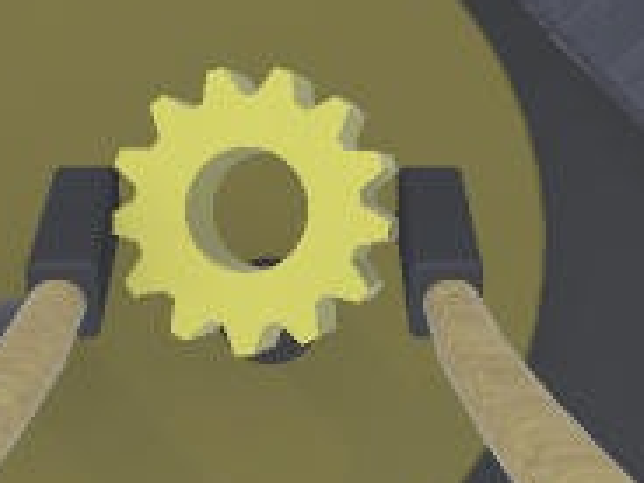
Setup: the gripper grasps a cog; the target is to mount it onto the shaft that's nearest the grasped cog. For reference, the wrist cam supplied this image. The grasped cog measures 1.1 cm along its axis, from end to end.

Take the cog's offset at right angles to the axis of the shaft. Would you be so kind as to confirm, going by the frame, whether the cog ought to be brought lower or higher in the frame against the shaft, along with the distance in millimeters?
Lower, 10.0 mm
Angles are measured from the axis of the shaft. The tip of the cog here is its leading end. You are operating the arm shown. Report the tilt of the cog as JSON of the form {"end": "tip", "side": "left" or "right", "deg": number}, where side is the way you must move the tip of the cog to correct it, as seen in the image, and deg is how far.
{"end": "tip", "side": "left", "deg": 10}
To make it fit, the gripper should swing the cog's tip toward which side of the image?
Left
